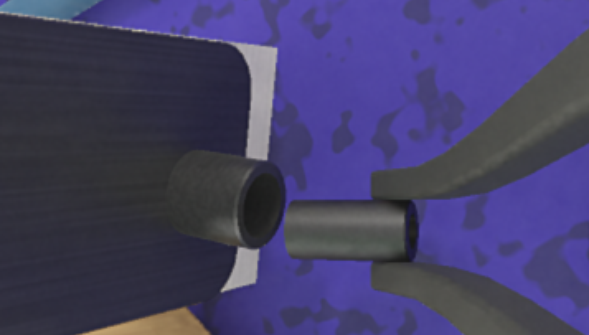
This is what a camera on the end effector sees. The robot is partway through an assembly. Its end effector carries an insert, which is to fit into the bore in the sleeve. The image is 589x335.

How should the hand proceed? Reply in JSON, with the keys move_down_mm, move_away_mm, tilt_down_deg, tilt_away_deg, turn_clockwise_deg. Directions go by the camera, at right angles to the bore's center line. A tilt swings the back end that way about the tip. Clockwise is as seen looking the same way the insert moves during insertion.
{"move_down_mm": -2.8, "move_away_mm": -5.0, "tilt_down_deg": 10, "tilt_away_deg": -11, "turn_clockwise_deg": 0}
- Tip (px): (294, 229)
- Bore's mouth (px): (262, 205)
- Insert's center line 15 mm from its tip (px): (384, 230)
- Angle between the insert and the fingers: 53 degrees
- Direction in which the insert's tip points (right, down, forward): [-0.92, 0.01, 0.40]
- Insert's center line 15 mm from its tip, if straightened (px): (376, 246)
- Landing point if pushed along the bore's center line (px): (275, 225)
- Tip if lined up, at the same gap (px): (281, 209)
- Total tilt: 15 degrees
